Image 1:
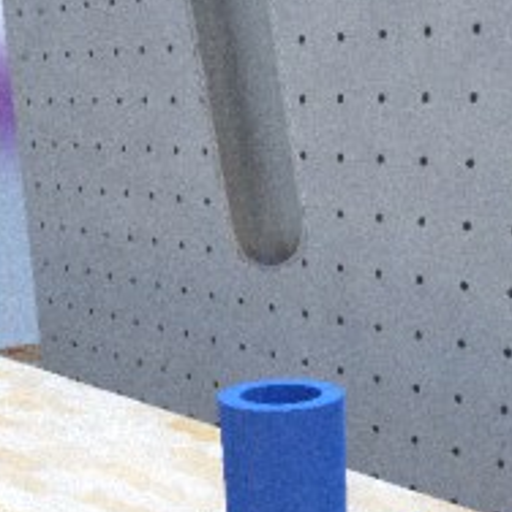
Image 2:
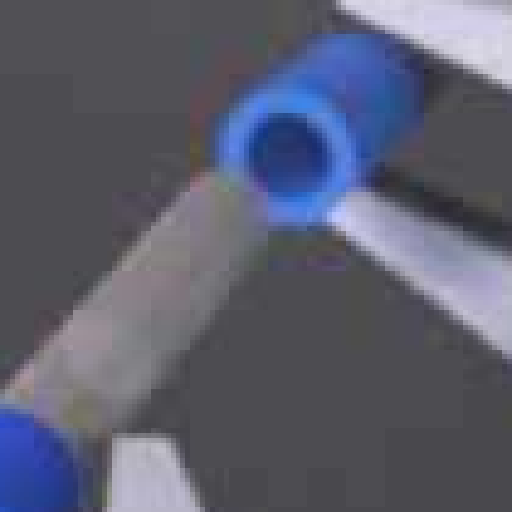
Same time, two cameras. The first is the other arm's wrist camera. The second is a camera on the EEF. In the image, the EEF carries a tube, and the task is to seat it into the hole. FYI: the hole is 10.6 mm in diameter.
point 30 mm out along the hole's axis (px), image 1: (268, 146)
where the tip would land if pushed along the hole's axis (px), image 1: (281, 393)
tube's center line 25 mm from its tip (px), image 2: (153, 305)
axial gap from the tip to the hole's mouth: 15.6 mm
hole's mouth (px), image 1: (281, 393)
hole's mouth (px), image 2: (287, 158)
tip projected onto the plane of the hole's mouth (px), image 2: (287, 157)
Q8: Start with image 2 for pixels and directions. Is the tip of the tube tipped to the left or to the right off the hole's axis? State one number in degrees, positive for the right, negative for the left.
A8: 0.8
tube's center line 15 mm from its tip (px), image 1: (253, 142)
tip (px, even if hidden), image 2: (243, 197)
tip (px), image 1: (275, 271)
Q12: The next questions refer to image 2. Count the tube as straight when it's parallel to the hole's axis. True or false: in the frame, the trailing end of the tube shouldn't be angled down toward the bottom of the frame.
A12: True
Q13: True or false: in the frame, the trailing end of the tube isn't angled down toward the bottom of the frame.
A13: False
